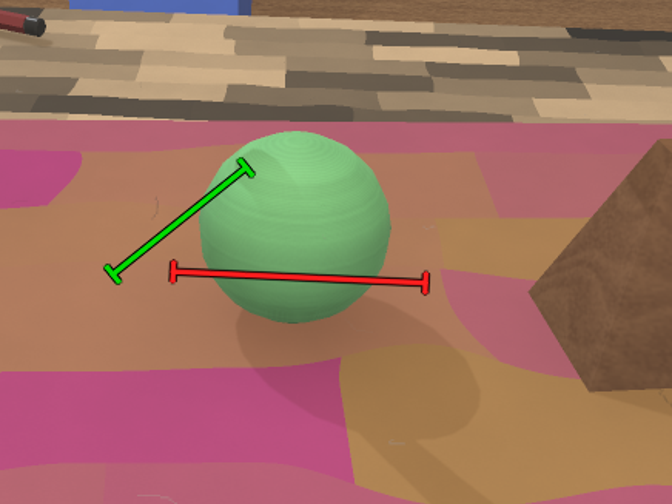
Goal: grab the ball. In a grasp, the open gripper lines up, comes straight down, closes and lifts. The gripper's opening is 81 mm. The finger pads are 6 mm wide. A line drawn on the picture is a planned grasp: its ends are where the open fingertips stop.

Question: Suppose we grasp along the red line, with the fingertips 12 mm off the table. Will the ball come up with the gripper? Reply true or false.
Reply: true
